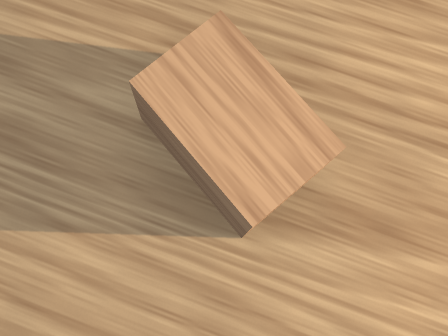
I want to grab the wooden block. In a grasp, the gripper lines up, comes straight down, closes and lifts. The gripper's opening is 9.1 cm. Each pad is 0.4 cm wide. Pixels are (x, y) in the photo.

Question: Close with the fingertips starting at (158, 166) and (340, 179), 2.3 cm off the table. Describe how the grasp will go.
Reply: It slips out as the fingers close.
